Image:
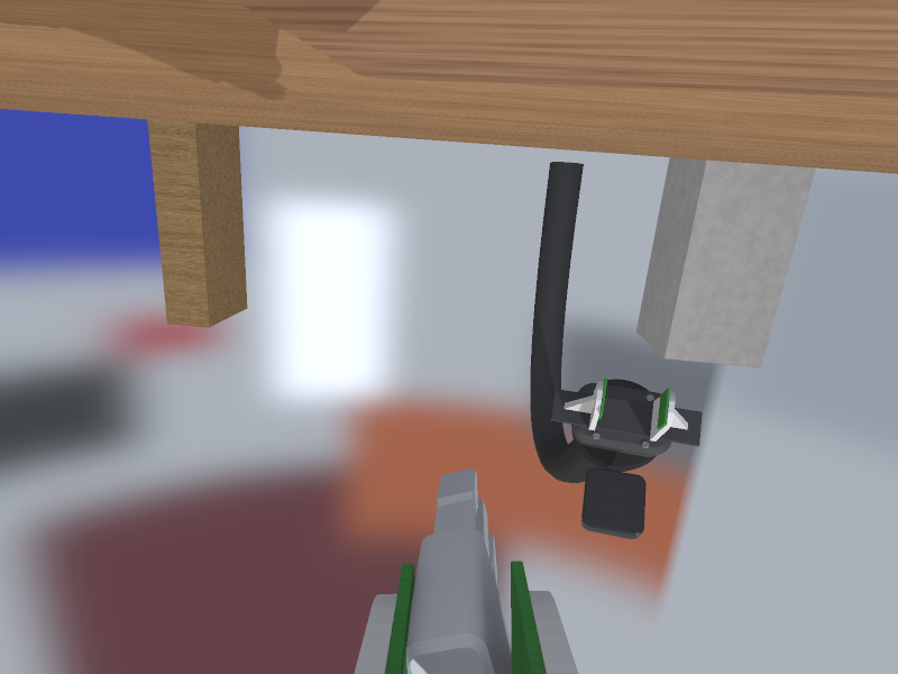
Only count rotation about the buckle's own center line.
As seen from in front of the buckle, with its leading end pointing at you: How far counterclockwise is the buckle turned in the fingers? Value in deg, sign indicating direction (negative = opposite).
-13
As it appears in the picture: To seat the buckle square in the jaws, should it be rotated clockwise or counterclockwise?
Clockwise
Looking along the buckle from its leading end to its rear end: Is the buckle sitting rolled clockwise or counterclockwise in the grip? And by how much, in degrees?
Clockwise, 13°
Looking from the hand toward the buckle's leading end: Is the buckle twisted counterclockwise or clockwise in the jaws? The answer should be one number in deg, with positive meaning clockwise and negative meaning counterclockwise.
-13
